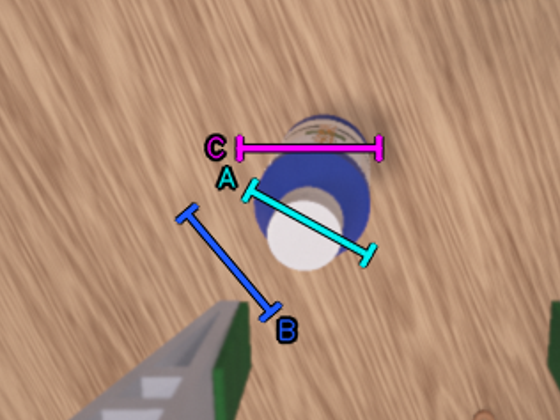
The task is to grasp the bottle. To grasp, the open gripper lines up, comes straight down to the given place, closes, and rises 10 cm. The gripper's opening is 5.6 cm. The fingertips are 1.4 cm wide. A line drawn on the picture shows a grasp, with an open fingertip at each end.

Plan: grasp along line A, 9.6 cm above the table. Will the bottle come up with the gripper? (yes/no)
yes
